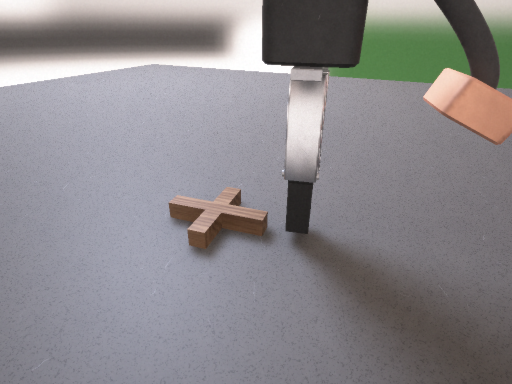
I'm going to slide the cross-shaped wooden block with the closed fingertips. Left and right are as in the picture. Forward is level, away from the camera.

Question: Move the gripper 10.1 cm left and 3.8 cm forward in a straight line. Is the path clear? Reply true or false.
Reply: false
